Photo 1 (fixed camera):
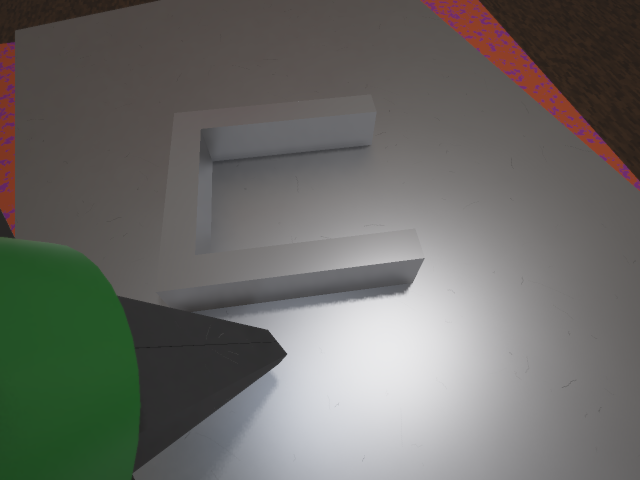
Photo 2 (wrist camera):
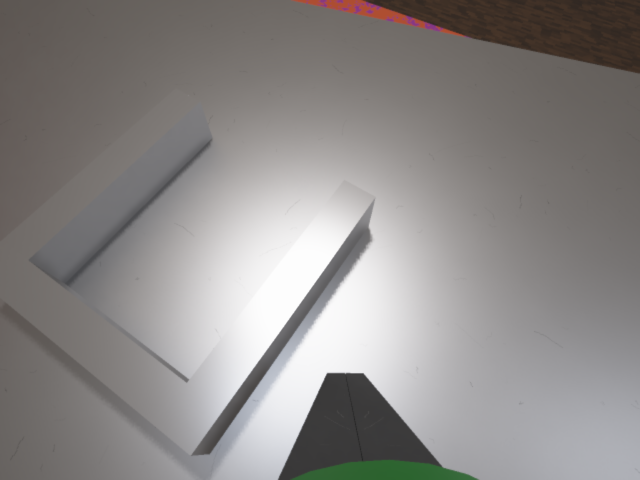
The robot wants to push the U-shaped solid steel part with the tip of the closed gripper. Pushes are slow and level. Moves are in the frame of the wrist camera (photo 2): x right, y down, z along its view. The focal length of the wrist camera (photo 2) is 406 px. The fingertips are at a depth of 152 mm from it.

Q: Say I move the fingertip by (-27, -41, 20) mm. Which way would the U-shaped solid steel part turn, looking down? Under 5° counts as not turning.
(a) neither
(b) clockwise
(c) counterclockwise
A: c

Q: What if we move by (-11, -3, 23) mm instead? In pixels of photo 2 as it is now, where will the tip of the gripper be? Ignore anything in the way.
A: (316, 353)

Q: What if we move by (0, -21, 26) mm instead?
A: (341, 311)

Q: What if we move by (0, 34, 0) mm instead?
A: (344, 469)
